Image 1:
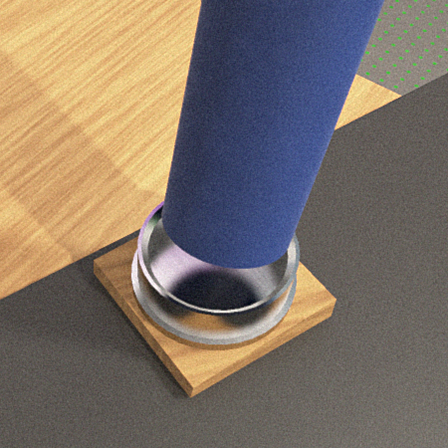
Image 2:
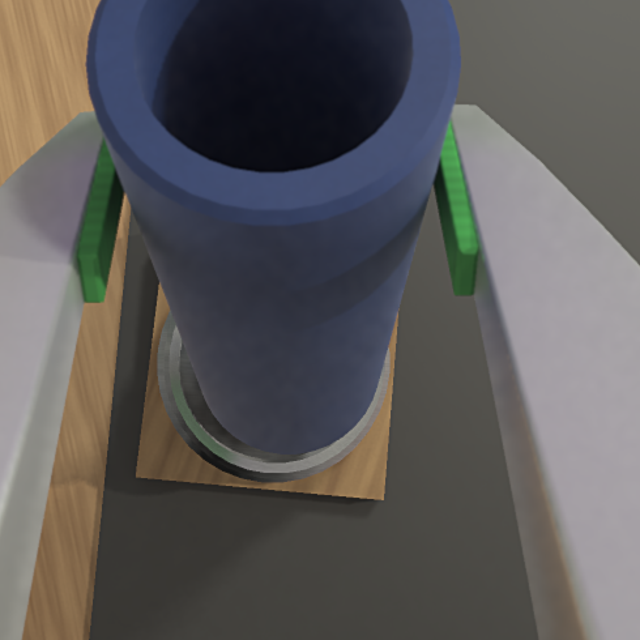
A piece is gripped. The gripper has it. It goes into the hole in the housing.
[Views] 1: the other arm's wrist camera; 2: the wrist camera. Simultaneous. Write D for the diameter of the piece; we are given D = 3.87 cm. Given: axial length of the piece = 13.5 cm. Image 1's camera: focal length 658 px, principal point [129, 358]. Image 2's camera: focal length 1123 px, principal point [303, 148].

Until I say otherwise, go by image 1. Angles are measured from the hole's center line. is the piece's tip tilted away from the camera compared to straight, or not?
no
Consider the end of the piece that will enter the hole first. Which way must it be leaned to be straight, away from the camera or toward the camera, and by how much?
Away from the camera, 13.1°
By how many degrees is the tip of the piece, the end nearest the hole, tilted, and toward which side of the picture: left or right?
4.5° to the left
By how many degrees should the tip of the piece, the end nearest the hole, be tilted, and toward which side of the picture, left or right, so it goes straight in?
4.5° to the right
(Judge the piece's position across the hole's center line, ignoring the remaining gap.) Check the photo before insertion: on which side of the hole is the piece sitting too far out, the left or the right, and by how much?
The right, 1.2 mm
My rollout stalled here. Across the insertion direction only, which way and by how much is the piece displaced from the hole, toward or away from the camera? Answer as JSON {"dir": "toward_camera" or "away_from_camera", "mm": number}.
{"dir": "toward_camera", "mm": 1.1}
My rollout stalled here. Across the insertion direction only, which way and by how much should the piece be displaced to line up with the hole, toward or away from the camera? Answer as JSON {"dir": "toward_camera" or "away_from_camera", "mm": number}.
{"dir": "away_from_camera", "mm": 1.1}
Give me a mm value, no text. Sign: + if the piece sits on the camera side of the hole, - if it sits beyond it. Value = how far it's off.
1.1
